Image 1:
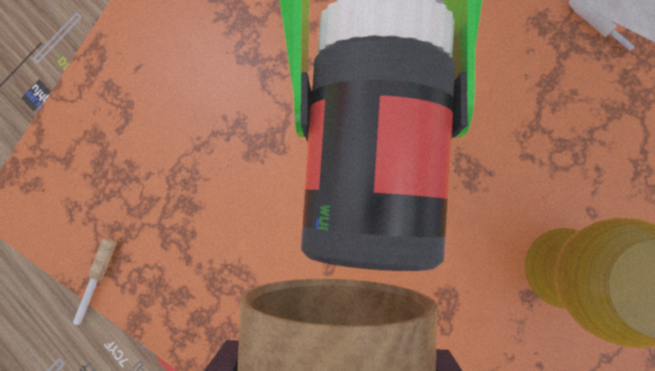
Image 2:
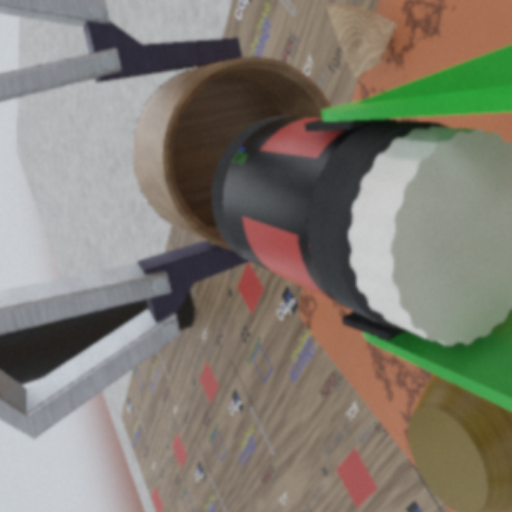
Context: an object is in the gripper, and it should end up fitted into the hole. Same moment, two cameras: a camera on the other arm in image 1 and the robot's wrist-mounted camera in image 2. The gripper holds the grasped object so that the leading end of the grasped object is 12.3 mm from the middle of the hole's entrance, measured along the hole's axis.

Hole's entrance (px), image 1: [338, 297]
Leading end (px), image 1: [370, 260]
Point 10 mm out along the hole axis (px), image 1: [339, 265]
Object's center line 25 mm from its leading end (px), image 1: [375, 179]
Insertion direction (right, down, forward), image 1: [-0.03, 1.00, -0.02]
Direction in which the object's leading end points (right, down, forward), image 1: [-0.07, 1.00, -0.04]
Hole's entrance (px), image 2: [260, 154]
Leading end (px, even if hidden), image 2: [279, 190]
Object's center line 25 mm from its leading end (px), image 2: [328, 202]
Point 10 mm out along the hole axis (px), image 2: [276, 156]
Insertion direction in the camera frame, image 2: [-0.58, -0.03, 0.82]
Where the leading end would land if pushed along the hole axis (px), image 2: [260, 186]
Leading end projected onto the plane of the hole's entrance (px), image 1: [369, 300]
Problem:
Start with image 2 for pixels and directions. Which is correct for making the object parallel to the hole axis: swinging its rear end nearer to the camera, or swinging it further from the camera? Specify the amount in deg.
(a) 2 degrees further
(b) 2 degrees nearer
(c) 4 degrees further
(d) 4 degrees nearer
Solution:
b
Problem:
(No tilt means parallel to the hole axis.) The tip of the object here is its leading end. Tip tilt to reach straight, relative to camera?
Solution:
2° away from the camera.
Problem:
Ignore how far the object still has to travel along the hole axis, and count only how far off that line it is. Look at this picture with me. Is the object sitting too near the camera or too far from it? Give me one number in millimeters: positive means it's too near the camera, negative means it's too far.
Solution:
-2 mm
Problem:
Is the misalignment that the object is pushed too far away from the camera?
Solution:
Yes
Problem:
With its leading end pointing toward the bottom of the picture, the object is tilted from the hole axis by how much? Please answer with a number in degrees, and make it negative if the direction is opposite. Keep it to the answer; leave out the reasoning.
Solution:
-1
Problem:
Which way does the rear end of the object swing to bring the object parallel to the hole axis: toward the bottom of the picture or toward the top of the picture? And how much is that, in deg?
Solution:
1 degree up
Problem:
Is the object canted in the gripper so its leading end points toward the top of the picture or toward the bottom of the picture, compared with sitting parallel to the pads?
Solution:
Up
